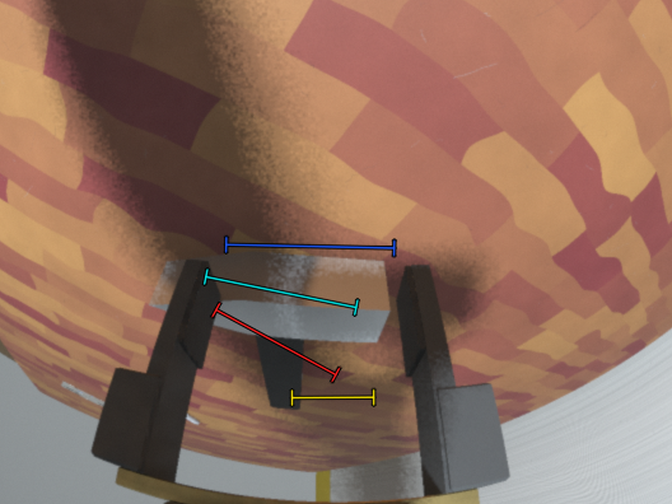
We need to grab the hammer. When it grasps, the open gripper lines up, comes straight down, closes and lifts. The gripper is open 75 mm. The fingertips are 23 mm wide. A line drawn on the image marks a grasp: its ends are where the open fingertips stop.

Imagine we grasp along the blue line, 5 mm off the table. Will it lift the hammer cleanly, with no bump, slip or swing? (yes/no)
no
